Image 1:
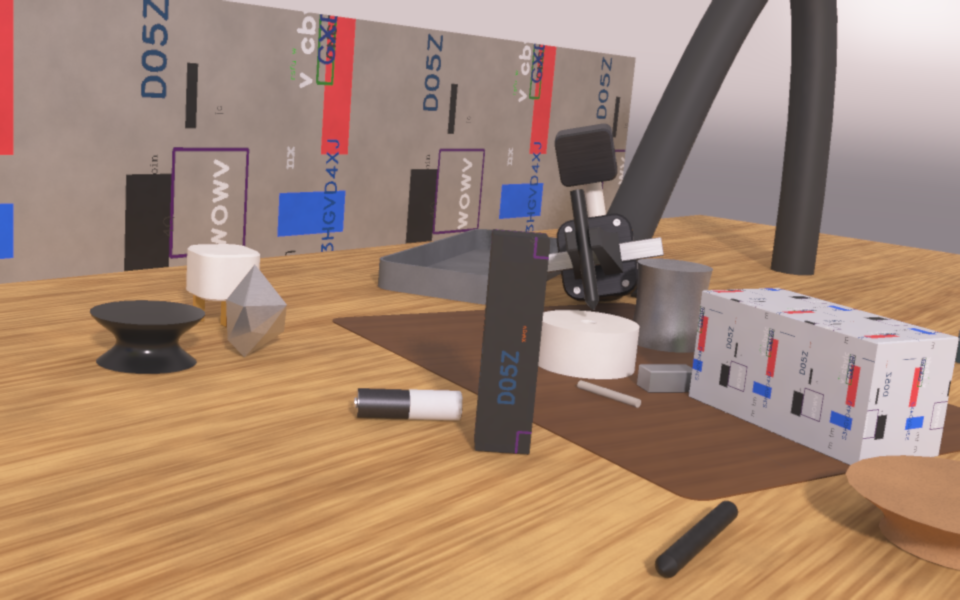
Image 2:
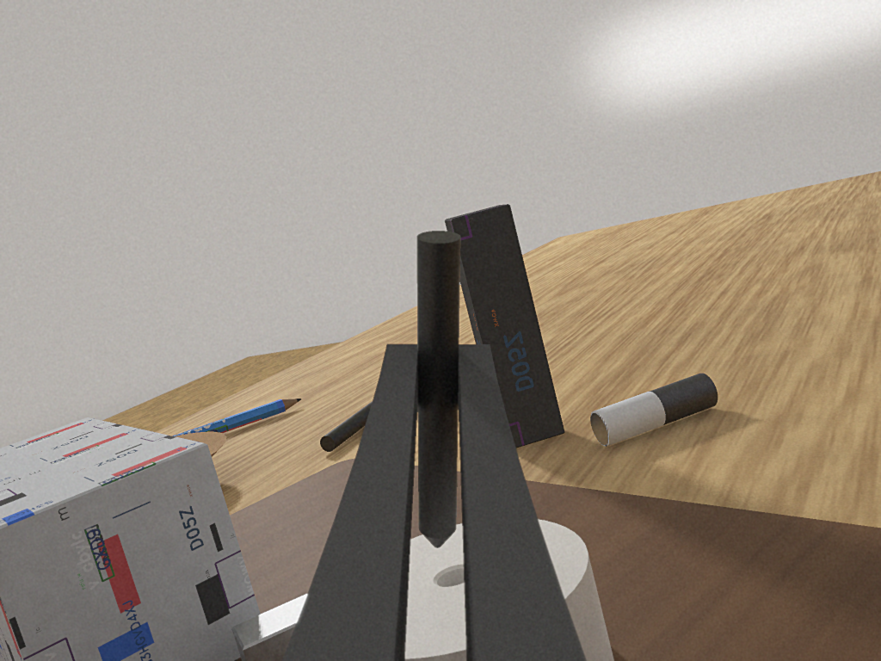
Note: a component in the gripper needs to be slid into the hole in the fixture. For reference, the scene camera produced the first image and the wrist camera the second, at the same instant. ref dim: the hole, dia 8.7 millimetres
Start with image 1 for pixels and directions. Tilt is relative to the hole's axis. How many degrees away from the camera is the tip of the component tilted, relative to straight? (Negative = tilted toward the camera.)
-14°

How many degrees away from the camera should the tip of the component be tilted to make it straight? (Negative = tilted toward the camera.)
14°

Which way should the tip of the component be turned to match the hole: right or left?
Left

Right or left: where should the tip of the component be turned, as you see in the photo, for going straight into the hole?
left

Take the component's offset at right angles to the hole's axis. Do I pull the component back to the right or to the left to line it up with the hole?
left

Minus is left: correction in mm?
-2 mm

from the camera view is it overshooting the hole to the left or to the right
to the right
